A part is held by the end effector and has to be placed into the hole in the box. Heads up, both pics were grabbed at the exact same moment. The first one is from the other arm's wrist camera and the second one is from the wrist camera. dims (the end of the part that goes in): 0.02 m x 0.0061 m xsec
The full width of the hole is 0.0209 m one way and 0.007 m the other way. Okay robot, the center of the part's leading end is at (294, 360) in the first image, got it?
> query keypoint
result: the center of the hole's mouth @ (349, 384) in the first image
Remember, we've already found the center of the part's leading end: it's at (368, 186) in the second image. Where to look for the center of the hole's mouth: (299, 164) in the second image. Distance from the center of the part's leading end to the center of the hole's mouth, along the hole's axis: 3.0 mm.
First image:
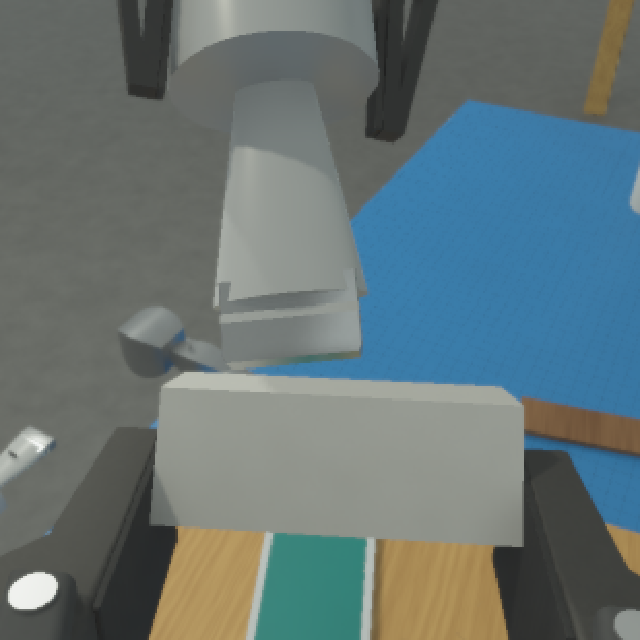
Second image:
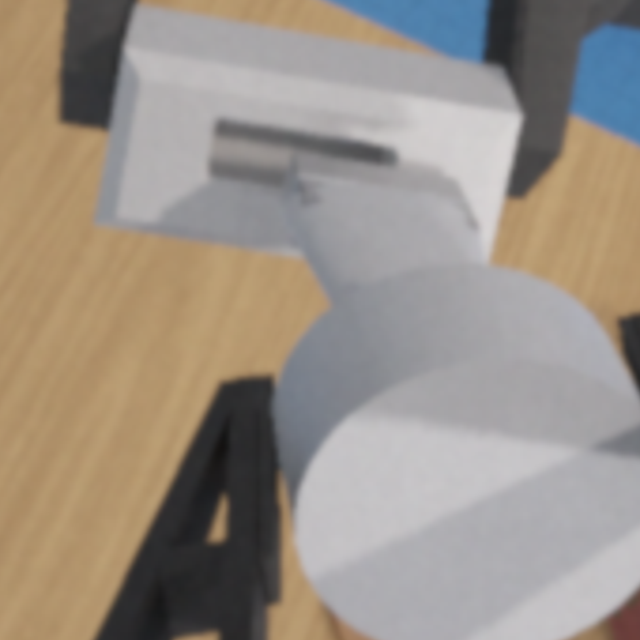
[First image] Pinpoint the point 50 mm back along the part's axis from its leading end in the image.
(271, 52)
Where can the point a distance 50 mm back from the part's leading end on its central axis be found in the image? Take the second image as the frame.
(465, 449)
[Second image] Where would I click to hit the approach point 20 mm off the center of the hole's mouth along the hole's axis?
(302, 236)
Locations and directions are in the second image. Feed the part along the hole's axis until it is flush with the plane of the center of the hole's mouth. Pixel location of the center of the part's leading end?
(367, 176)
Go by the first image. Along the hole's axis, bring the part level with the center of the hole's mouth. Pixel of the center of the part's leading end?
(293, 381)
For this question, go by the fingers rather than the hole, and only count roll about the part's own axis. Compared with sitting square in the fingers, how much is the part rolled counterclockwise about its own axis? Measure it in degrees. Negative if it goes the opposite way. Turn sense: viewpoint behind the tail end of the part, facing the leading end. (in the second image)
-23
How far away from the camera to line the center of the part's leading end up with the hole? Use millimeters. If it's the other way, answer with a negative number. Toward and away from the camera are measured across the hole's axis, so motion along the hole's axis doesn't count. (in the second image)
-2
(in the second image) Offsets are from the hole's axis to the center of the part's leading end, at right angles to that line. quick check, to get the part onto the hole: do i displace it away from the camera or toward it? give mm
toward the camera, 2 mm
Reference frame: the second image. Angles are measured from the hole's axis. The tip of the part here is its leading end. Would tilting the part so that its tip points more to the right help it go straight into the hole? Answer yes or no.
yes
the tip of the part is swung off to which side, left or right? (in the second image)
left
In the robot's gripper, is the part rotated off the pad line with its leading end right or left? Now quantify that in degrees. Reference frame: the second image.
left, 6 degrees
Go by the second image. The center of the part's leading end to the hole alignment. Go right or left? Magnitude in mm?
left, 8 mm
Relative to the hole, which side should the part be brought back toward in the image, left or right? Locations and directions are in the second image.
Left
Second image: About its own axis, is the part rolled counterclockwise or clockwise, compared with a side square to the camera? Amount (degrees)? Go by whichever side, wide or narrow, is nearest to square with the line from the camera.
clockwise, 33 degrees
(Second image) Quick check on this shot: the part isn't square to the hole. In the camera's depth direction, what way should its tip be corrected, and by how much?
Away from the camera, 6°
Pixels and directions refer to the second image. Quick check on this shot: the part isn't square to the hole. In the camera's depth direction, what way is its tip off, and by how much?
Toward the camera, 6°
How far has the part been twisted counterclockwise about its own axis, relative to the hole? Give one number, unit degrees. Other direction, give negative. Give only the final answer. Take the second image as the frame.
-3
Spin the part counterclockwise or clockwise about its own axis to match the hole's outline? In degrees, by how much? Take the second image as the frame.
counterclockwise, 3 degrees
